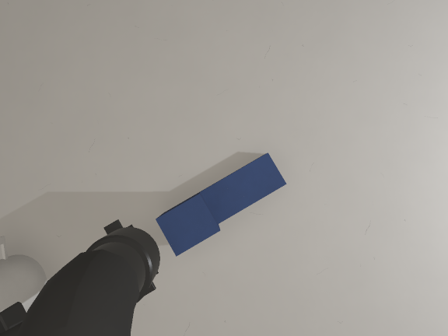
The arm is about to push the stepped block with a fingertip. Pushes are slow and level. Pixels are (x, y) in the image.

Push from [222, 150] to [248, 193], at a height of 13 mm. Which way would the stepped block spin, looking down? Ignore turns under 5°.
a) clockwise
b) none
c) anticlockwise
a

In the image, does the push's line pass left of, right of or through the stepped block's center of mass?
Right of it

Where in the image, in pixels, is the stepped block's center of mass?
[206, 210]

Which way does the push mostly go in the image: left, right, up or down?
down
